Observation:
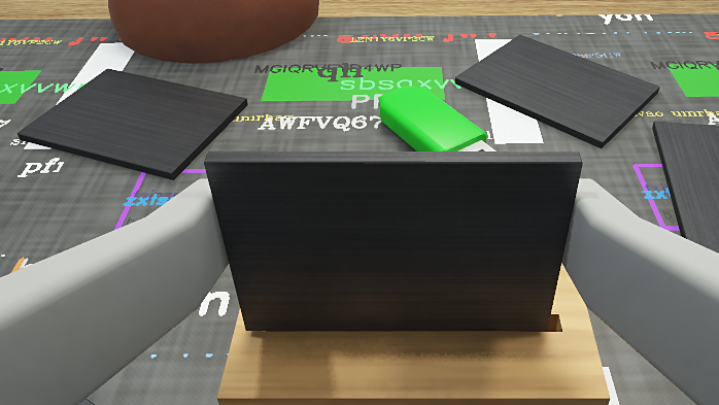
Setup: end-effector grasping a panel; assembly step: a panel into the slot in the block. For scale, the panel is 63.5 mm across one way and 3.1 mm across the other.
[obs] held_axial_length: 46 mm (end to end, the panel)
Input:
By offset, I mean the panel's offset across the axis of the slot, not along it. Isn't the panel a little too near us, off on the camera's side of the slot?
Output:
Yes
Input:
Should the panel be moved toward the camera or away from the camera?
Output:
away from the camera
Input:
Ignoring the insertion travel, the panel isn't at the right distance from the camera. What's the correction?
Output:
Move it farther from the camera.
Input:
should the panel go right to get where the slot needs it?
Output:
yes
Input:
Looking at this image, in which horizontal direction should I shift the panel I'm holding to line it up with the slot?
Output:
To the right.
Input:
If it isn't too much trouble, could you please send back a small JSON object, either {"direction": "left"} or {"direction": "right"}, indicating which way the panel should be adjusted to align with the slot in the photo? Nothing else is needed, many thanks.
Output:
{"direction": "right"}
